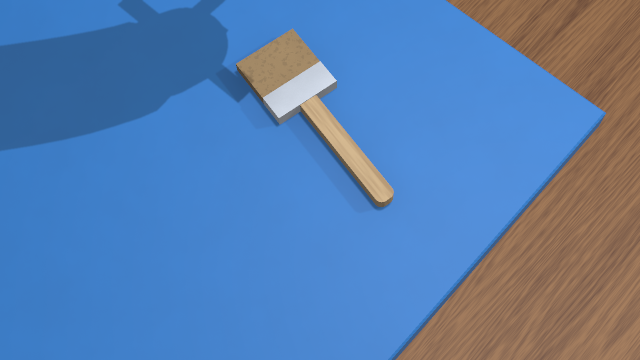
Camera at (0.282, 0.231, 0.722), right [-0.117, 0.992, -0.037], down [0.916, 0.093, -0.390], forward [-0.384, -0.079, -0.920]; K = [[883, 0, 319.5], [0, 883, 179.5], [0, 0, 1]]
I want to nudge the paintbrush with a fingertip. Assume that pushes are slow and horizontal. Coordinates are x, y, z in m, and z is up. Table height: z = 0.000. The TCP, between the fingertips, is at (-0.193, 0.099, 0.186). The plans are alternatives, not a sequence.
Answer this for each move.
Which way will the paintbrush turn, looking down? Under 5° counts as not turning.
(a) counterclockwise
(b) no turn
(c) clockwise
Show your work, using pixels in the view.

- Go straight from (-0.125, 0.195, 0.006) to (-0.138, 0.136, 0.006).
Center of mass: (307, 101)
Path: (361, 74) to (299, 57)
Looking along the push, its line passes 0.042 m right of the center of mass.
Pushing on the right turns it counterclockwise.
Answer: a

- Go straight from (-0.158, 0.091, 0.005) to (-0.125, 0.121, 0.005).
Center of mass: (307, 101)
Path: (255, 36) to (281, 68)
Looking along the push, its line passes 0.001 m left of the center of mass.
That leaves almost no lever to turn it.
Answer: b
